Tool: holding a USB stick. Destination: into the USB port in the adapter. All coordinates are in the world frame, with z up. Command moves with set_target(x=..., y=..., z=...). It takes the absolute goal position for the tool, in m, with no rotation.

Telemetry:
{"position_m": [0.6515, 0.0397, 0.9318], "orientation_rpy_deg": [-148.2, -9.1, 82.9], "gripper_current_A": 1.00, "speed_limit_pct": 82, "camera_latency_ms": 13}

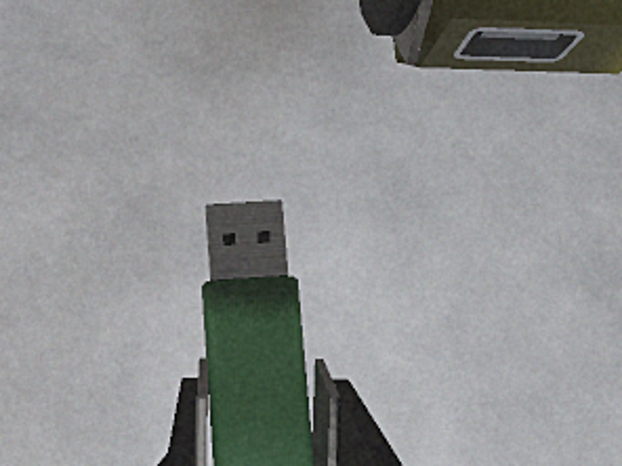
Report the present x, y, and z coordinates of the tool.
[0.6515, 0.0397, 0.9318]
